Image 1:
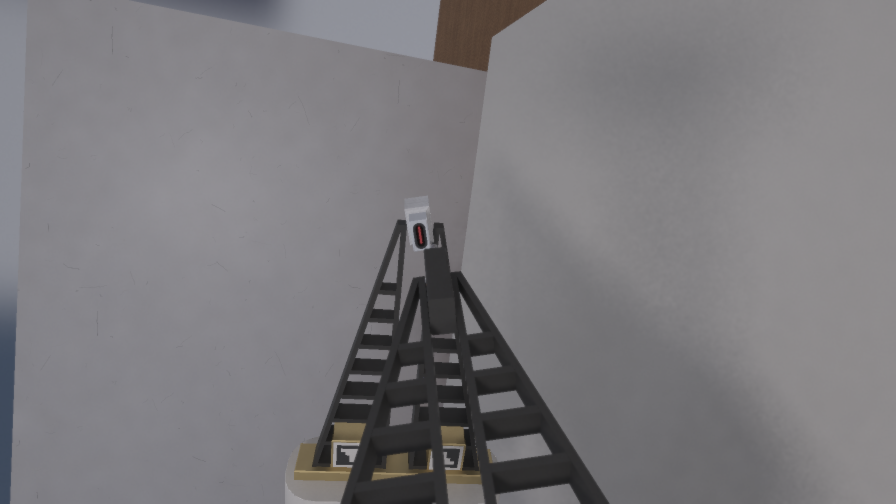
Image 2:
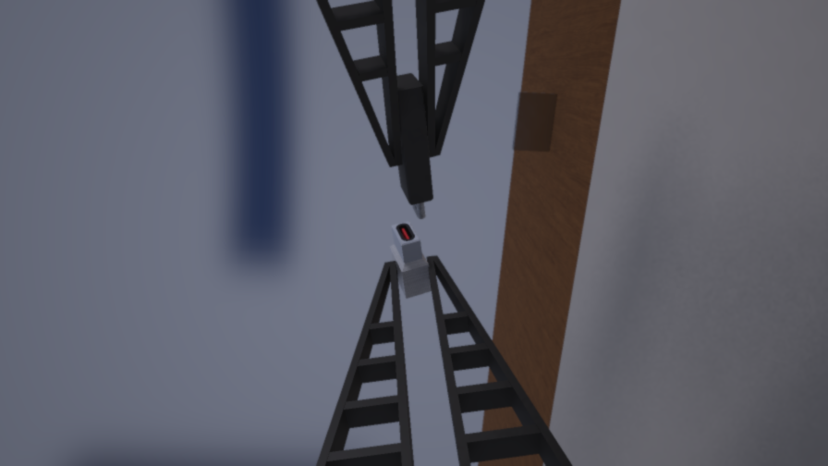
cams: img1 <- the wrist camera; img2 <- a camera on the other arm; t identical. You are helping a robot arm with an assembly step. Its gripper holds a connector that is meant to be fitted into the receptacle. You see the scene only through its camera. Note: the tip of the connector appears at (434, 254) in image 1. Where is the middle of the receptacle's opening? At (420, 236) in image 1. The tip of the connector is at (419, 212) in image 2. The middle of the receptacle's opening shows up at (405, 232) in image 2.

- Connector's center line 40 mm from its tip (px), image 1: (442, 312)
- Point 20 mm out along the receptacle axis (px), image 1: (421, 259)
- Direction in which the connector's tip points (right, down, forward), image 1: [-0.07, -0.42, 0.91]
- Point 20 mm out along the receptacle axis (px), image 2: (398, 180)
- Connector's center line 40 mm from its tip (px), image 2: (404, 90)
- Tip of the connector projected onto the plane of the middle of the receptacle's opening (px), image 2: (421, 235)
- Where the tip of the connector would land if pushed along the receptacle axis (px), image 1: (433, 244)

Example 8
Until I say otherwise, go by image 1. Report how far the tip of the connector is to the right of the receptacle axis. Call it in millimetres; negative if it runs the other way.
5

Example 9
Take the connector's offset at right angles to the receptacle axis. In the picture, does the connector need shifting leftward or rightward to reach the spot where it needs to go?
It needs shifting leftward.

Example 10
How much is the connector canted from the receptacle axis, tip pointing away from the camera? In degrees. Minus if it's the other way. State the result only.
0

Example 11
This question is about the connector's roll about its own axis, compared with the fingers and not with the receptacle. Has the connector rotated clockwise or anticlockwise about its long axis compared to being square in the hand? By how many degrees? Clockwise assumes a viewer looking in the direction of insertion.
Clockwise, 3°

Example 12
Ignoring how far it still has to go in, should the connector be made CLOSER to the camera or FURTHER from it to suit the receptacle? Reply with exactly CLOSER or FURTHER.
CLOSER

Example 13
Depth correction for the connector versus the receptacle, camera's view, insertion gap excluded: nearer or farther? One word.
nearer

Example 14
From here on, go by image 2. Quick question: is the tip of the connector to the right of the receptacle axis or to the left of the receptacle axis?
Right

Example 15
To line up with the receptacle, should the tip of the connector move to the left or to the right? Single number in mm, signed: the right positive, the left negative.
-5
